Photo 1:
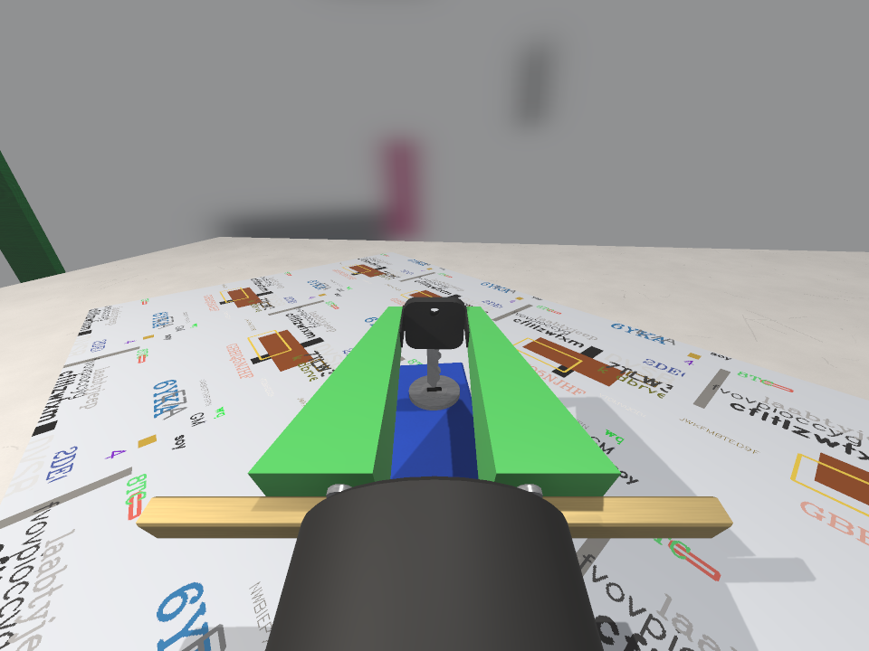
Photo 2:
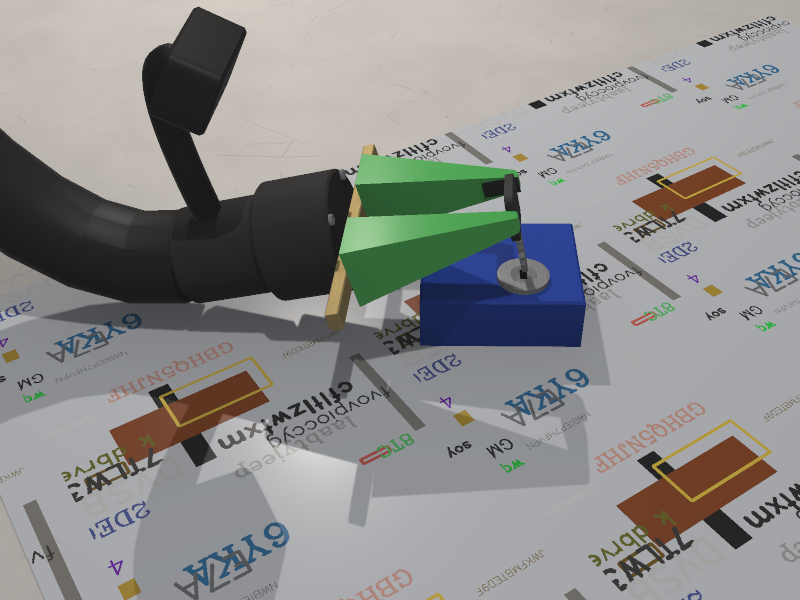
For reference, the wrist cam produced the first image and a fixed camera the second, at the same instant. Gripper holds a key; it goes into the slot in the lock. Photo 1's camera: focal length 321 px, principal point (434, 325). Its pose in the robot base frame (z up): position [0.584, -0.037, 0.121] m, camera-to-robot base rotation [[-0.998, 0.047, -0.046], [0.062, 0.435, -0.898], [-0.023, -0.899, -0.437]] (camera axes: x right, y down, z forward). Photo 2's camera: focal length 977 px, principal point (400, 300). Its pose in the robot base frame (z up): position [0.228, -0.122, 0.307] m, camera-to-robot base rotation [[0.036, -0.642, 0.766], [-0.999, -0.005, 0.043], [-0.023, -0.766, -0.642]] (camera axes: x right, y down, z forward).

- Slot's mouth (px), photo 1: (434, 389)
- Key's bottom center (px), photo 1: (434, 384)
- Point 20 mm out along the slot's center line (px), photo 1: (433, 352)
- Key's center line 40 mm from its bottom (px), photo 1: (434, 315)
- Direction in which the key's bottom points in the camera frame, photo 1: [0.00, 0.79, 0.61]
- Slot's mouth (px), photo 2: (523, 274)
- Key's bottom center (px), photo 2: (525, 270)
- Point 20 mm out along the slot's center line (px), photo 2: (525, 238)
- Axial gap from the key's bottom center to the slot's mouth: 2 mm
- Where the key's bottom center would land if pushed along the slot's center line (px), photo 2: (524, 274)
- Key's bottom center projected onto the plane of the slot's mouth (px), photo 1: (434, 388)
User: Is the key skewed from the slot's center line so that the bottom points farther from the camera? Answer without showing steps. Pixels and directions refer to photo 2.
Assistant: Yes
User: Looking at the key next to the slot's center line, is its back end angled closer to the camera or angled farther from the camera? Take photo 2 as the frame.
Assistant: Closer
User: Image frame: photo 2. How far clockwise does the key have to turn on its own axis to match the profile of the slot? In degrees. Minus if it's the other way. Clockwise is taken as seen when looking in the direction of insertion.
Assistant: -4
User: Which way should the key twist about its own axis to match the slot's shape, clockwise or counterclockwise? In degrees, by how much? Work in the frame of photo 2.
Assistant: Counterclockwise, 4°
